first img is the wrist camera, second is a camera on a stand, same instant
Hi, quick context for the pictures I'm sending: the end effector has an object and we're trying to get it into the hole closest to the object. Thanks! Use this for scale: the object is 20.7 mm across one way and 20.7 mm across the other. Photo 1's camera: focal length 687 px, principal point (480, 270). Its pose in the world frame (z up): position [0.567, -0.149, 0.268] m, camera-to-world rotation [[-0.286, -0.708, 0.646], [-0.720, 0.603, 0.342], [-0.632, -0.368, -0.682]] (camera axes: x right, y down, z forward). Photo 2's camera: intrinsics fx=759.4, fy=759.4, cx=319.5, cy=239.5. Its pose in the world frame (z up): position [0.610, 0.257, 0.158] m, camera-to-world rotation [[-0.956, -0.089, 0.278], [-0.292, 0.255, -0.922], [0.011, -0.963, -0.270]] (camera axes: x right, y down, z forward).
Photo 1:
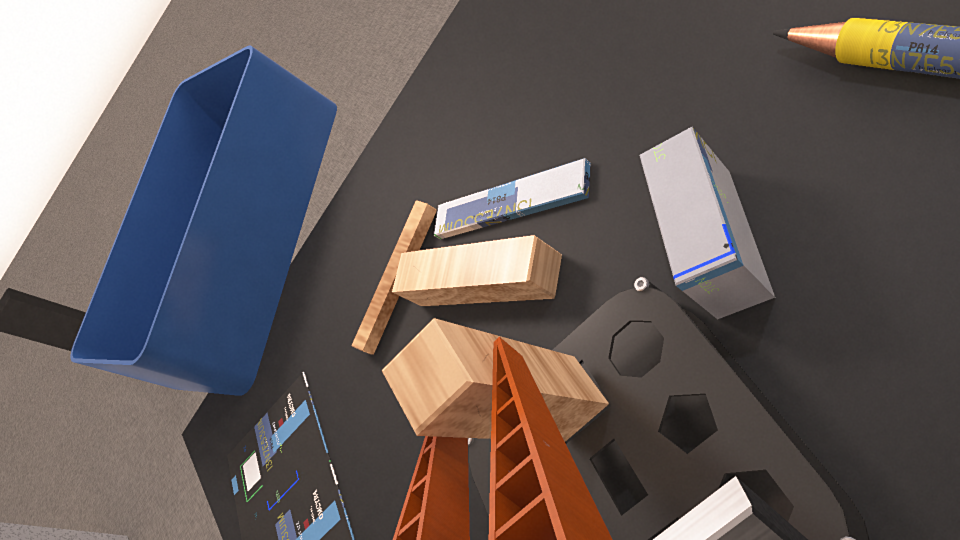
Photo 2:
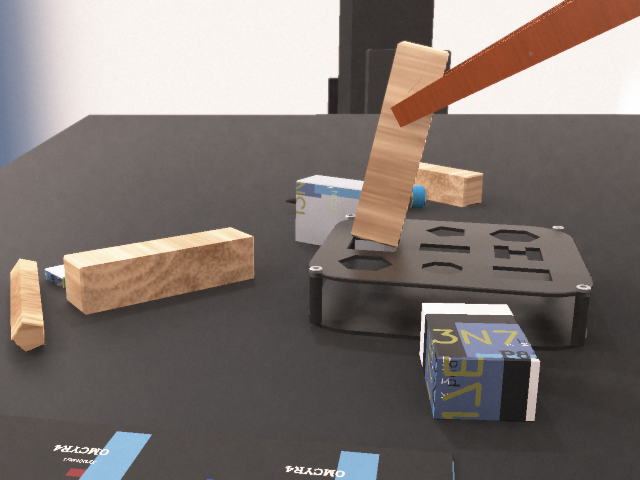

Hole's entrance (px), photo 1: (573, 401)
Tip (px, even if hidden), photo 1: (570, 398)
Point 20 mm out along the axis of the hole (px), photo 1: (541, 386)
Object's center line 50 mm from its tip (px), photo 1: (495, 387)
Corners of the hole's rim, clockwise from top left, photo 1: (539, 396), (582, 359), (611, 406), (565, 444)
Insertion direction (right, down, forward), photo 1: [0.63, 0.37, 0.68]
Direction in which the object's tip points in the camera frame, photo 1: [0.54, 0.22, 0.81]
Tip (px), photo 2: (375, 236)
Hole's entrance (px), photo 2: (374, 243)
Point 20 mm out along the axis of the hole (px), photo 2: (375, 200)
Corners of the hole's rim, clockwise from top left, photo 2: (353, 236), (400, 239), (395, 252), (346, 248)
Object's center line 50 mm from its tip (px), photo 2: (404, 127)
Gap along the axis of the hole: 3.4 mm
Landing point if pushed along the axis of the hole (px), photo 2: (375, 243)
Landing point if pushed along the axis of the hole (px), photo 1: (576, 401)

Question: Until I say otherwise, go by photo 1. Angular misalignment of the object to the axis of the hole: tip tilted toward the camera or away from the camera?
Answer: Away

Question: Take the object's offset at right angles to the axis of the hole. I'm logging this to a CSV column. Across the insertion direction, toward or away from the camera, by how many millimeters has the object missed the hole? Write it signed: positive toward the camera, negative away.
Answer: 0.9

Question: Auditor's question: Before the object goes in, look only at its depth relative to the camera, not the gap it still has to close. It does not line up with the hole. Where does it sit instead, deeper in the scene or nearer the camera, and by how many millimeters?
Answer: Nearer the camera, 0.9 mm

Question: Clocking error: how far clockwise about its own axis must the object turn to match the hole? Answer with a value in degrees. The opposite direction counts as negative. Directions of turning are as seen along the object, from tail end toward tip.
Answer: 1

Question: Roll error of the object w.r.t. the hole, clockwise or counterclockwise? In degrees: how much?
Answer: Counterclockwise, 1°

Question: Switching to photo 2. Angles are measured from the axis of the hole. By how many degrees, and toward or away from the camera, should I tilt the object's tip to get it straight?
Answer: 2 degrees, toward the camera.

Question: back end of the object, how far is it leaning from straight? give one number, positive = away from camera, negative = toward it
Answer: -2°
